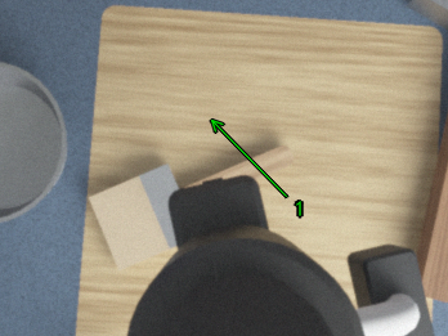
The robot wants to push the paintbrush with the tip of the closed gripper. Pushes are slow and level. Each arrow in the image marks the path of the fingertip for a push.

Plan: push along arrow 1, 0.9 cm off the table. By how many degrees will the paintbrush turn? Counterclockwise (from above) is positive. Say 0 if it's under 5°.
38
